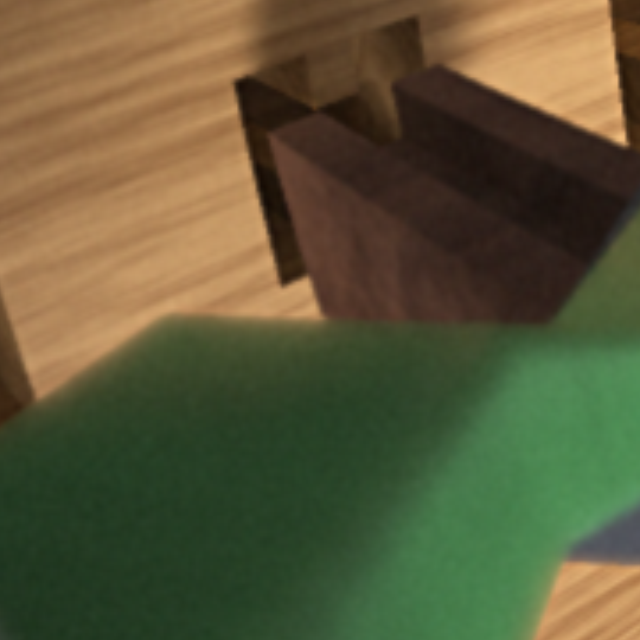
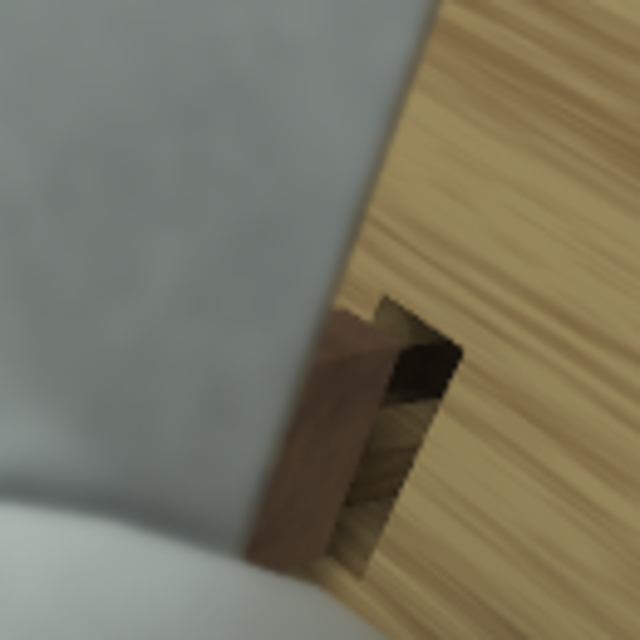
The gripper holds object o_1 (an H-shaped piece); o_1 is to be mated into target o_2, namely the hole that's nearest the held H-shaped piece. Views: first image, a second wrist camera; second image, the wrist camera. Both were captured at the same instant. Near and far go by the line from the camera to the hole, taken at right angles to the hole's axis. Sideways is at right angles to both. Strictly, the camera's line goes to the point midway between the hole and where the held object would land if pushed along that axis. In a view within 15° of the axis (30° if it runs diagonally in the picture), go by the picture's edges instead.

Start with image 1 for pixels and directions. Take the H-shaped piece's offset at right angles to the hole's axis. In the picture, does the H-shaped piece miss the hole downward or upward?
It misses downward in the picture.
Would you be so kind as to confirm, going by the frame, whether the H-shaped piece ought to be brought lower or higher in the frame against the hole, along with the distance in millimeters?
Higher, 2 mm
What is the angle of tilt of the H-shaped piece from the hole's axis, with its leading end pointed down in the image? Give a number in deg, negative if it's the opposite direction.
-2
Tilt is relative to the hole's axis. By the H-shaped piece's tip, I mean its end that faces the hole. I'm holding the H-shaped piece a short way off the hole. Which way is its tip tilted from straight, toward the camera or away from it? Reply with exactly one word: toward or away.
away
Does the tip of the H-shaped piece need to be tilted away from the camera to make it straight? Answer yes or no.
no
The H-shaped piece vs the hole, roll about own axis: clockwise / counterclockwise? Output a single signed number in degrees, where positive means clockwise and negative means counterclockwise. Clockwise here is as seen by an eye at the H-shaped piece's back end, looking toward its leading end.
-3
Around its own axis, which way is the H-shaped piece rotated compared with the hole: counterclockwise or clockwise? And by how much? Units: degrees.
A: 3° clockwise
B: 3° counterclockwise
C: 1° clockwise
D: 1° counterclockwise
B
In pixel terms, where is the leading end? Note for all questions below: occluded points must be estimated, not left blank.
x=376, y=187
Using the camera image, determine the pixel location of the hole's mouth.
x=347, y=149
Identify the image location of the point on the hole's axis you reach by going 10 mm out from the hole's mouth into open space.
x=396, y=174
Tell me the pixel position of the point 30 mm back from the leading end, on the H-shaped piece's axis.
x=532, y=284
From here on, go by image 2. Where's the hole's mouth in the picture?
x=309, y=391
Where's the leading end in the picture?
x=267, y=388
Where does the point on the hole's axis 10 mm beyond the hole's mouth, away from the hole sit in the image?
x=224, y=404
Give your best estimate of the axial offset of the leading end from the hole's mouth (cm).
0.7 cm
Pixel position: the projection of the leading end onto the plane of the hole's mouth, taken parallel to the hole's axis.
x=327, y=379
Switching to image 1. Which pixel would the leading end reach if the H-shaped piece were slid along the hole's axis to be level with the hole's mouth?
x=342, y=170
